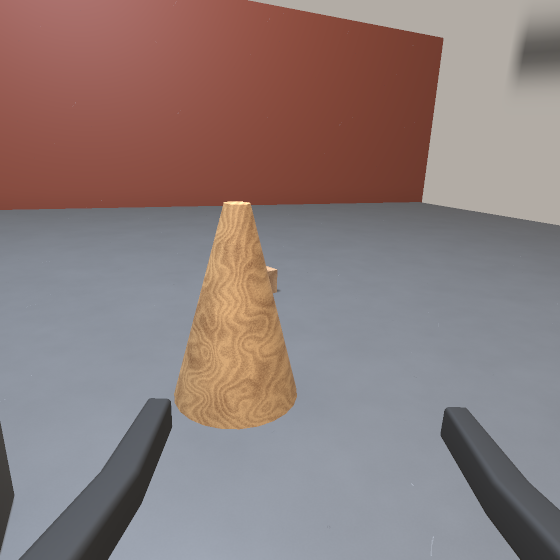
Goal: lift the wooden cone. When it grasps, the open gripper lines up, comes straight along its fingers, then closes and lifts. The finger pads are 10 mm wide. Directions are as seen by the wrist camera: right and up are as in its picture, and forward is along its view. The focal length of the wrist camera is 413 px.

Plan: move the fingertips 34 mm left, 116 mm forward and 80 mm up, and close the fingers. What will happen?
It slips out as the fingers close.

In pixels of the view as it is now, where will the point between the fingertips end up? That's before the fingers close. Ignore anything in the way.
(232, 205)

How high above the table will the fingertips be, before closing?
121 mm

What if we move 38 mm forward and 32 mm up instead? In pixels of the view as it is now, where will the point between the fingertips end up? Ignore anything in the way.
(300, 295)

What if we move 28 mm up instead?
(307, 317)

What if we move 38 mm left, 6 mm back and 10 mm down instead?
(165, 463)

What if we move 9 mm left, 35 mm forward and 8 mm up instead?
(276, 364)

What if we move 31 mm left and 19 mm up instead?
(195, 351)

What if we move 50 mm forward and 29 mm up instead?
(299, 304)

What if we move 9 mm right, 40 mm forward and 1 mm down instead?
(323, 384)

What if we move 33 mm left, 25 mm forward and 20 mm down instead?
(205, 453)
